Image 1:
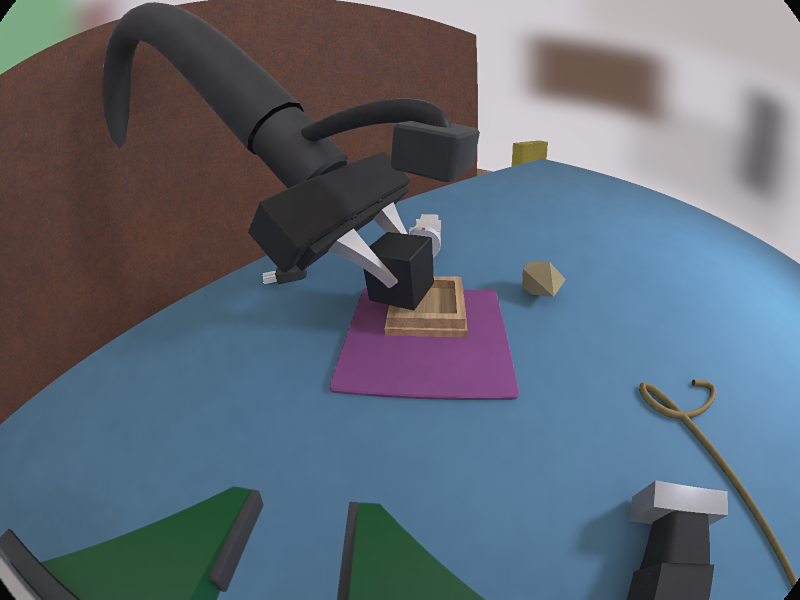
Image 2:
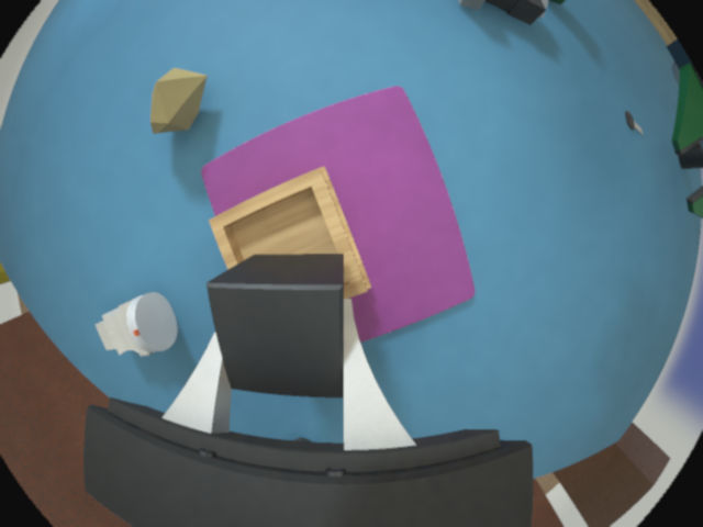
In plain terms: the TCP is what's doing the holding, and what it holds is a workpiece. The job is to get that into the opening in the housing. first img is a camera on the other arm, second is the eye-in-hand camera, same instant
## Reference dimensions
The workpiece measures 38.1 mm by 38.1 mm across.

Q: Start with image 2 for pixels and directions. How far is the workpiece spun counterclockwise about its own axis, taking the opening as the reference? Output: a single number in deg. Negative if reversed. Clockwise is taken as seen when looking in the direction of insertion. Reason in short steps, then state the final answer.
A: Across its leading end, its midline runs from (260, 295) to (341, 296)
Matched to the opening, that would run from (264, 309) to (338, 282)
So it's rolled about 21° clockwise
=> -21
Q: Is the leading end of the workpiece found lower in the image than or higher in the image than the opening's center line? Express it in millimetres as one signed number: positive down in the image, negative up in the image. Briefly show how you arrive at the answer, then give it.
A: Leading end at (300, 296), opening at (283, 254)
Gap along the axis ≈ 2.4 mm
Pushed straight in, it lands at (301, 294)
Its miss has a component of 40.3 px down in the image
Scale that way ≈ 2.23 px/mm
Offset = 40.3 / 2.23 = 18.1 mm
=> 18.1
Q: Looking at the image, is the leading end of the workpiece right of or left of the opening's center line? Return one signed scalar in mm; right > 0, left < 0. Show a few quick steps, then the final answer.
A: Leading end at (300, 296), opening at (283, 254)
Gap along the axis ≈ 2.4 mm
Pushed straight in, it lands at (301, 294)
Its miss has a component of 16.2 px right
Scale that way ≈ 2.22 px/mm
Offset = 16.2 / 2.22 = 7.3 mm
=> 7.3
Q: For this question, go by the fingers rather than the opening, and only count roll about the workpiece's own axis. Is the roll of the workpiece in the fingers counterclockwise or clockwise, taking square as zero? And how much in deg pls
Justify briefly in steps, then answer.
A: Across its leading end, its midline runs from (260, 295) to (341, 296)
Square in the fingers, that would run from (260, 295) to (341, 296)
So it's rolled about 0°
=> 0 deg
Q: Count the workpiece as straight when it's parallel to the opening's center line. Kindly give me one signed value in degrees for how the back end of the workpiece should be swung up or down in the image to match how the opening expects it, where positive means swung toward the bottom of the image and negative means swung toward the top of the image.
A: -2°
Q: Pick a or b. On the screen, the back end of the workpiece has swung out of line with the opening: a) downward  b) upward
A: a
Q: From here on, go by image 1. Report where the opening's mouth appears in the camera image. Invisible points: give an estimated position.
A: (427, 295)
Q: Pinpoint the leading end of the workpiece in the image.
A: (402, 292)
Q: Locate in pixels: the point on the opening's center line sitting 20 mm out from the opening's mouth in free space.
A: (427, 273)
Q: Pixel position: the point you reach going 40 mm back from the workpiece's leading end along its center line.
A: (397, 246)
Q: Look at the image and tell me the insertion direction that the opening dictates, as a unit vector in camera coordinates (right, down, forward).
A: [0.05, 0.81, 0.59]
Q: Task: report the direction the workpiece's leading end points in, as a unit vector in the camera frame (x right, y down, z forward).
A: [0.09, 0.81, 0.58]
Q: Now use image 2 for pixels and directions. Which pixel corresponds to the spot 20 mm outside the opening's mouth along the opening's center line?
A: (268, 263)
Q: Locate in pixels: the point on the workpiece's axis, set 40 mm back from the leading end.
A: (277, 345)
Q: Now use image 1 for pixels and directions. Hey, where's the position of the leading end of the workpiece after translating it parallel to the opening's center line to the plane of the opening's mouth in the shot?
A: (402, 294)
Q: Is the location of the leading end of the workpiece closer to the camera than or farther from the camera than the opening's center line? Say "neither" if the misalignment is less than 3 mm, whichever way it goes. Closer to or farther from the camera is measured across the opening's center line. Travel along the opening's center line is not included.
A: neither
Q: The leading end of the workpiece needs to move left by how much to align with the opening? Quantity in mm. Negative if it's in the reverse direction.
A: -19.5
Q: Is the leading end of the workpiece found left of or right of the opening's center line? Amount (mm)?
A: left, 19.5 mm
